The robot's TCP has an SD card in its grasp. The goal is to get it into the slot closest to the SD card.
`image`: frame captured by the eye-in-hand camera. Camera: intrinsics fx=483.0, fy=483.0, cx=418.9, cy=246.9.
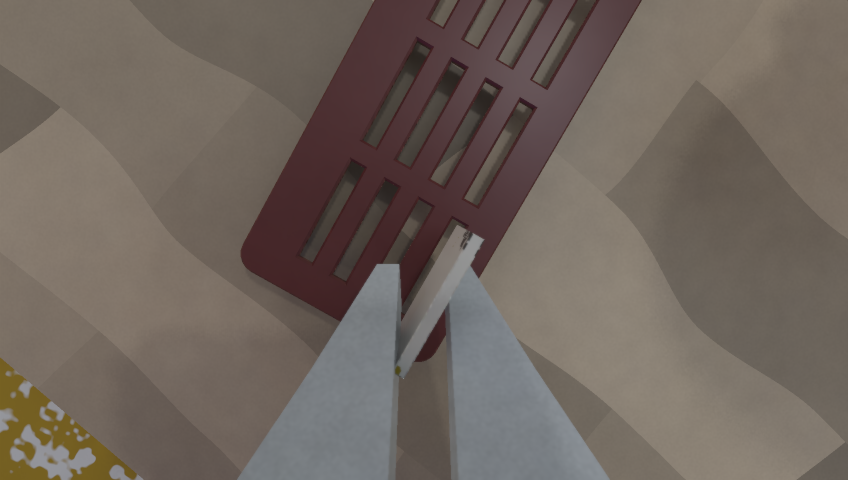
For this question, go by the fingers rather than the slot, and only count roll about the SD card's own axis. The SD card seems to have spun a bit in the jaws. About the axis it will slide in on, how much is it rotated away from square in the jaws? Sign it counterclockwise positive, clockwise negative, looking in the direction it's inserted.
-30°
